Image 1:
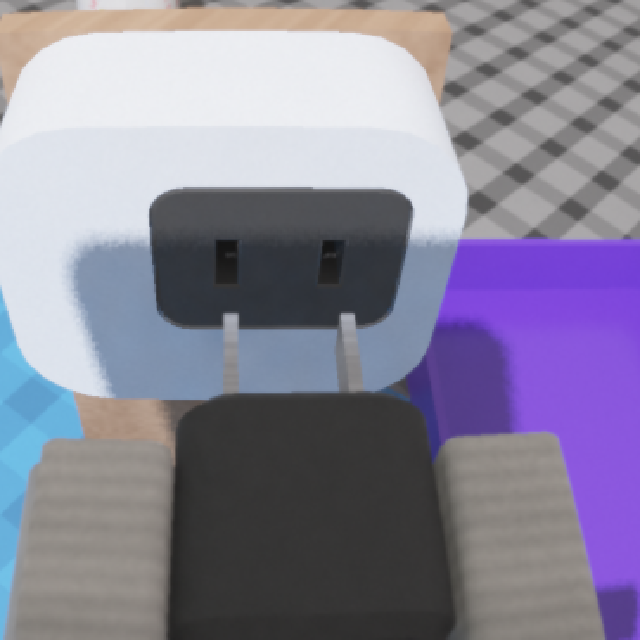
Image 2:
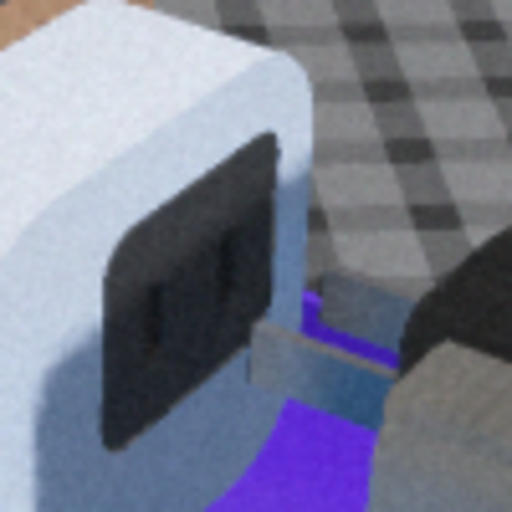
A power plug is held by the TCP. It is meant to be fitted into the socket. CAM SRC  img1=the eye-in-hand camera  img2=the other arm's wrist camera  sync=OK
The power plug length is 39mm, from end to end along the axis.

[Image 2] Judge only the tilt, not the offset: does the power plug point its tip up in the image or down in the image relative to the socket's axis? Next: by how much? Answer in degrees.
0°
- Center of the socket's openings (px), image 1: (279, 264)
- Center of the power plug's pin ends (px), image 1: (287, 329)
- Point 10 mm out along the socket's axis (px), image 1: (283, 328)
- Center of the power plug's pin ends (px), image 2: (287, 320)
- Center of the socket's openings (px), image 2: (192, 290)
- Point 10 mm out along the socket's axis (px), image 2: (281, 323)
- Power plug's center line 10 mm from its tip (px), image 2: (379, 354)
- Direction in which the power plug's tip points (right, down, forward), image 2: [-0.85, -0.34, 0.39]
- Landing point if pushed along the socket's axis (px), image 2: (195, 285)
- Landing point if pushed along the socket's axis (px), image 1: (283, 262)
